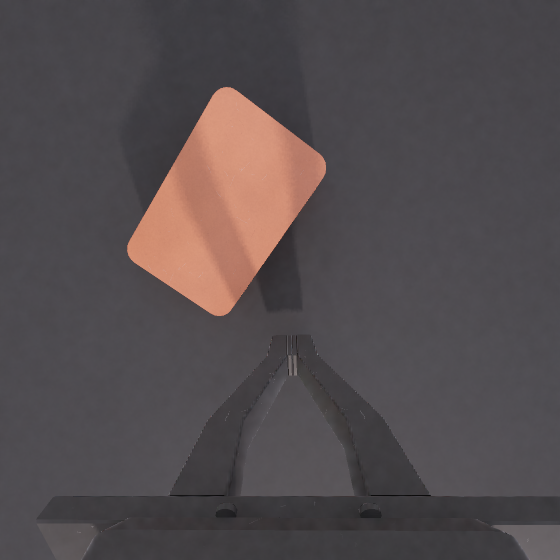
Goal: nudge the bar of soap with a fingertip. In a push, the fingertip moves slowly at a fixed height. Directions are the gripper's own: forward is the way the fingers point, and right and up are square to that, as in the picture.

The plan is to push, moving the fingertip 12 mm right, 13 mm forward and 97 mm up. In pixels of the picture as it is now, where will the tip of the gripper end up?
(309, 165)

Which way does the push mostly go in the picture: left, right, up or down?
up

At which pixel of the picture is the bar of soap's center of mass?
(229, 213)

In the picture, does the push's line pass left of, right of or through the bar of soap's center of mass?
Right of it

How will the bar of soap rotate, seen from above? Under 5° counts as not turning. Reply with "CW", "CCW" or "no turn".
CCW
